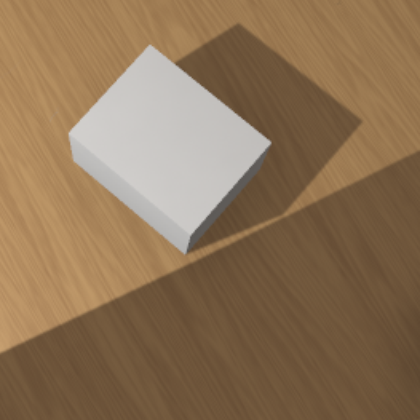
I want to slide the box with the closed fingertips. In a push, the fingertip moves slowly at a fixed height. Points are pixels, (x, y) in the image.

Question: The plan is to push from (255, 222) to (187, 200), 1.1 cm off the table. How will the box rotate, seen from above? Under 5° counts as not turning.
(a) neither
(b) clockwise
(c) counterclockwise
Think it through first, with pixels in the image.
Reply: In the image, it goes mostly left.
The center of mass is at (168, 152). Projected to the push's height, it's at (167, 160).
The push's line passes below the center of mass.
Pushing left, below the center of mass, turns it clockwise.
Answer: b
